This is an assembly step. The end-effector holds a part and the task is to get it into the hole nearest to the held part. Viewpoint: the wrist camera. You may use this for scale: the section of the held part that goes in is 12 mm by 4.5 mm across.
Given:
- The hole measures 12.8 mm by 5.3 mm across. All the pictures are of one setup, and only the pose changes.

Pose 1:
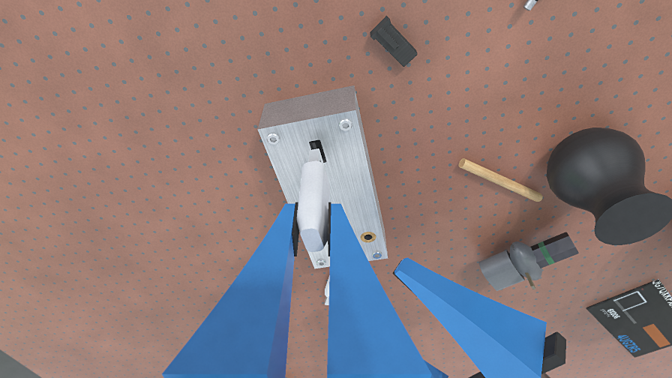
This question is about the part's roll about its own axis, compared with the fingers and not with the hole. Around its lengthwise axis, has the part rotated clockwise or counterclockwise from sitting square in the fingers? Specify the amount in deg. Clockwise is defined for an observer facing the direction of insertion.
Counterclockwise, 13 degrees
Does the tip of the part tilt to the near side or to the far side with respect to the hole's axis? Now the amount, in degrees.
0 degrees
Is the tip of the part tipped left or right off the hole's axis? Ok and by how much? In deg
0 degrees

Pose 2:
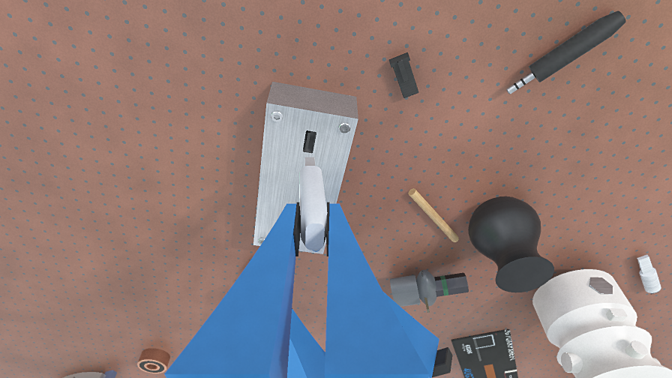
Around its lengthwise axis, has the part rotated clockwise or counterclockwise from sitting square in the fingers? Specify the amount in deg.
Clockwise, 4 degrees
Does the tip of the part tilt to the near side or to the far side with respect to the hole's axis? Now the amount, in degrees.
Far side, 7 degrees
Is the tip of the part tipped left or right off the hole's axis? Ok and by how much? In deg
Left, 5 degrees

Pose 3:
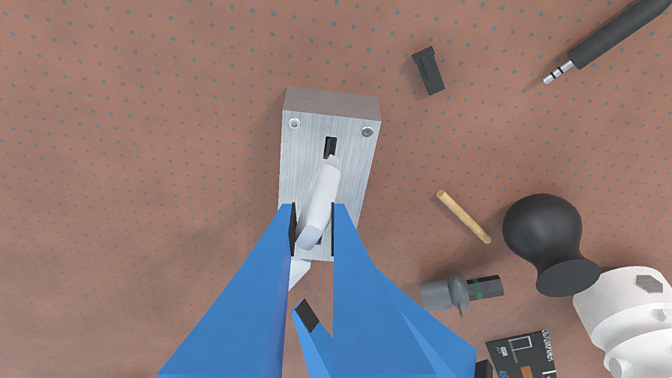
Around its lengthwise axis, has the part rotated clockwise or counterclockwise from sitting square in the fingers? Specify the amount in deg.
Clockwise, 27 degrees
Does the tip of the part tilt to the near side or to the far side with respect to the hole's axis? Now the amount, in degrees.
Far side, 5 degrees
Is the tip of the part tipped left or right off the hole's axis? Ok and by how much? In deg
Right, 8 degrees

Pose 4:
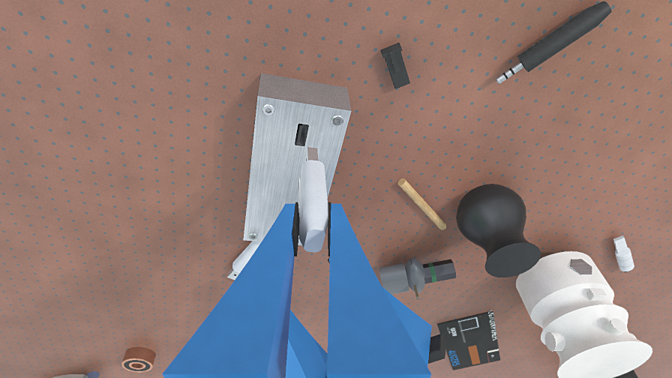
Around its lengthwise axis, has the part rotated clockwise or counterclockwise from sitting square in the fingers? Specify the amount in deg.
Clockwise, 12 degrees
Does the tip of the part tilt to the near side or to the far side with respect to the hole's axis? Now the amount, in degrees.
0 degrees
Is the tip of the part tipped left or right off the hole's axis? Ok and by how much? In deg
Left, 1 degree

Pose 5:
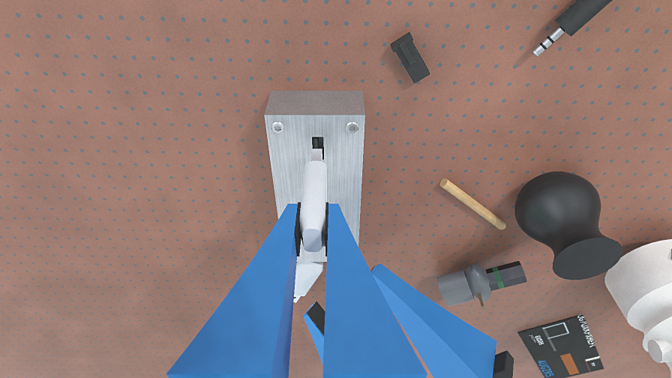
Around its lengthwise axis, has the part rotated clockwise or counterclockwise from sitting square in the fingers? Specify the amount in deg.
0 degrees
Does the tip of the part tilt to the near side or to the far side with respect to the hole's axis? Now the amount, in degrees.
0 degrees
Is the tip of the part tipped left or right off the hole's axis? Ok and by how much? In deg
0 degrees

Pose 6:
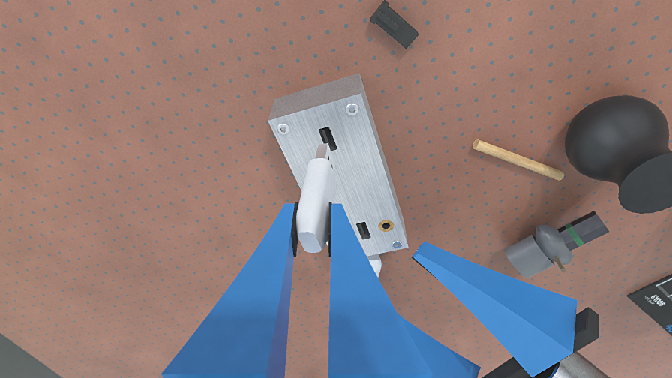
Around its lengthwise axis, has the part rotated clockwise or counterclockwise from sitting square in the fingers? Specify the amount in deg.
Counterclockwise, 15 degrees
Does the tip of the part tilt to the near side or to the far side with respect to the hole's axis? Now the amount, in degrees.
Near side, 8 degrees
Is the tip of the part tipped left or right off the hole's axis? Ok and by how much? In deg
Right, 5 degrees
